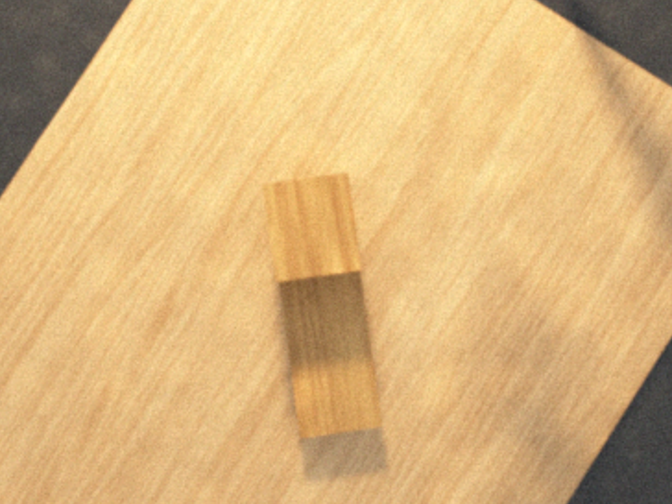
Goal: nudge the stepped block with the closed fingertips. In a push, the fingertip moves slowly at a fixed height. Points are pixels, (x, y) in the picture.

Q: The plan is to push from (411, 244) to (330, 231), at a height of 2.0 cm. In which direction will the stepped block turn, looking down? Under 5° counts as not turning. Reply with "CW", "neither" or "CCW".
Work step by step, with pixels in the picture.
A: In the picture, it goes mostly left.
The center of mass is at (319, 273).
The push's line passes above the center of mass.
Pushing left, above the center of mass, turns it counterclockwise.
Answer: CCW
